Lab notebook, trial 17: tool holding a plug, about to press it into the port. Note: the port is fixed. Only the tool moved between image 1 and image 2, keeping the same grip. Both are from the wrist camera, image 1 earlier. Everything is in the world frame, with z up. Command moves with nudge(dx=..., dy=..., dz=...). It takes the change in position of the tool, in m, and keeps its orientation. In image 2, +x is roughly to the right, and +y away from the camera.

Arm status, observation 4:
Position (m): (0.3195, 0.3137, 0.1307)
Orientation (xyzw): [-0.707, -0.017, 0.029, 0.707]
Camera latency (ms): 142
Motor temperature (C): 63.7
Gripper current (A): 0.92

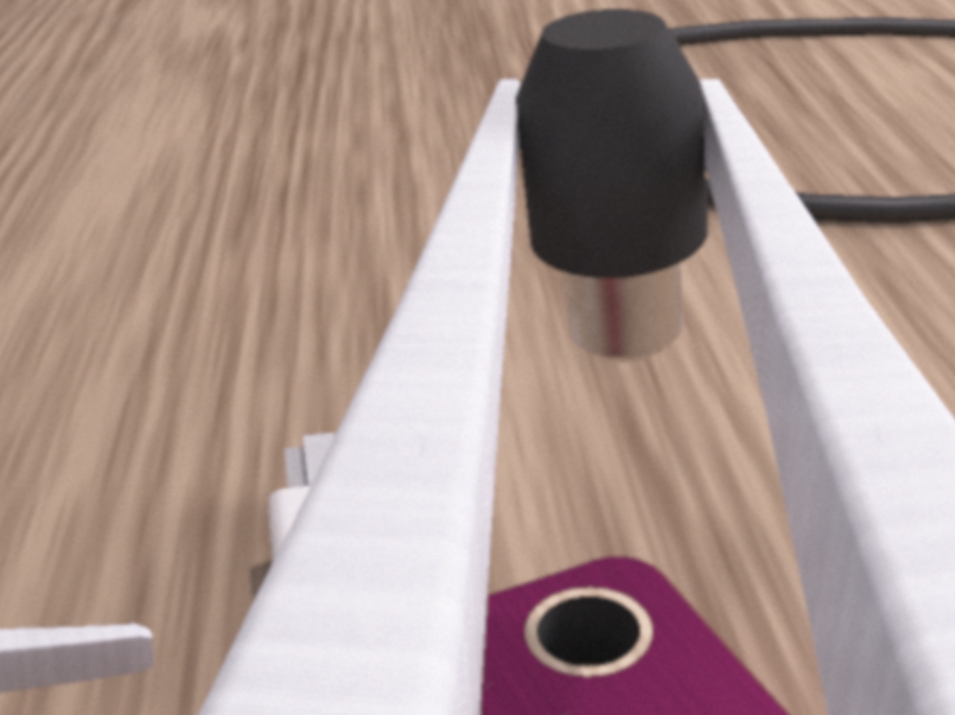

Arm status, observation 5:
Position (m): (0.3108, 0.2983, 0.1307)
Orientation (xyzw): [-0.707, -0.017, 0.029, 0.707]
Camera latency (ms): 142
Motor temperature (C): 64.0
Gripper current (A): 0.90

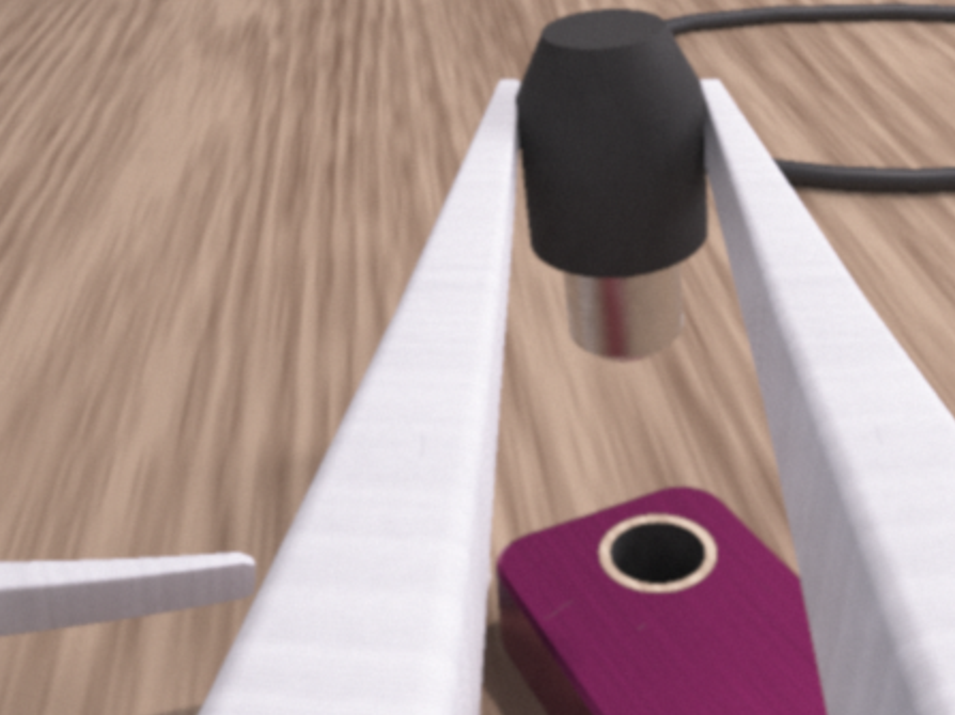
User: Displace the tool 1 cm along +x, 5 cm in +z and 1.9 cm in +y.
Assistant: nudge(dx=0.0100, dy=0.0190, dz=0.0500)
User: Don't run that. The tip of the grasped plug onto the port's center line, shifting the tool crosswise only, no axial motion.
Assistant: nudge(dx=0.0044, dy=0.0088, dz=0.0000)
